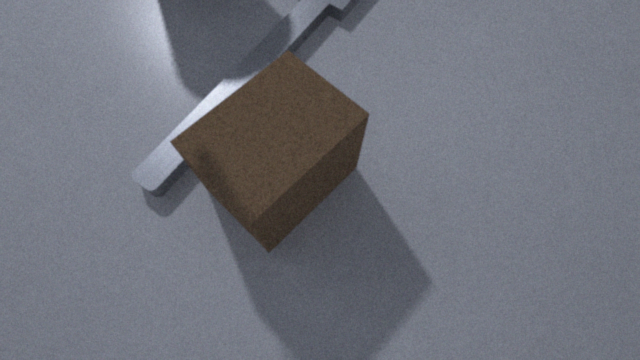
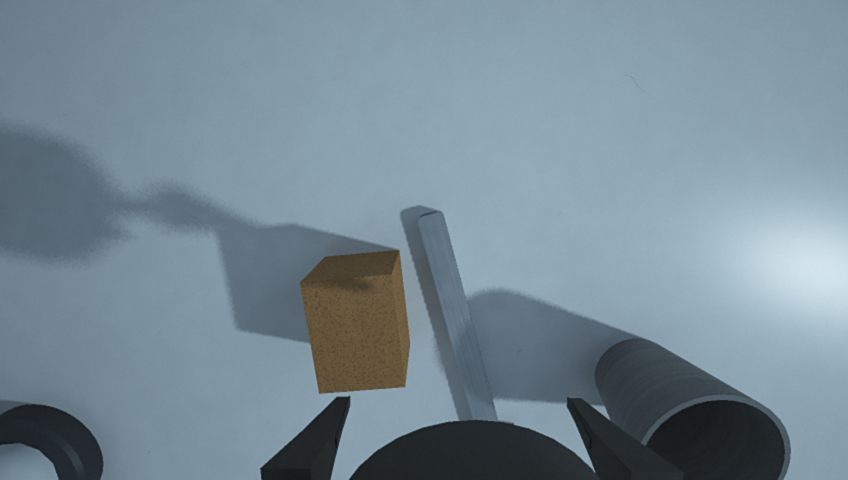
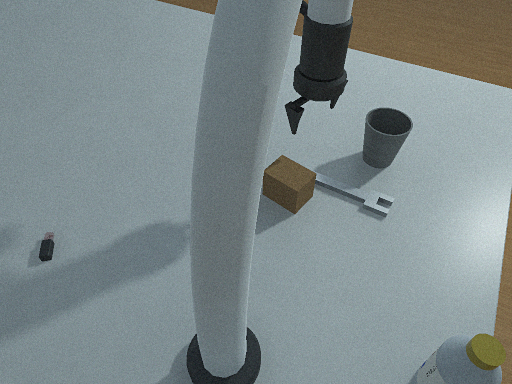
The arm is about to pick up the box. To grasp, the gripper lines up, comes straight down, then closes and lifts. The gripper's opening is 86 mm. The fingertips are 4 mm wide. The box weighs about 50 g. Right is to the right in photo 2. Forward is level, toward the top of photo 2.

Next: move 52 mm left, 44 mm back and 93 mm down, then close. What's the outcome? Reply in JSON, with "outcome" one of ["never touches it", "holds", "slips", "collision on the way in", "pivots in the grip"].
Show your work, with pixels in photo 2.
Open fingertips: [300, 374] and [433, 374]
Their height above the table: 33 mm
Way in: clear.
The fingers overlap it by 23 mm from their tips.
They meet a corner or a slope.
That's too steep for friction to hold.
Answer: {"outcome": "slips"}
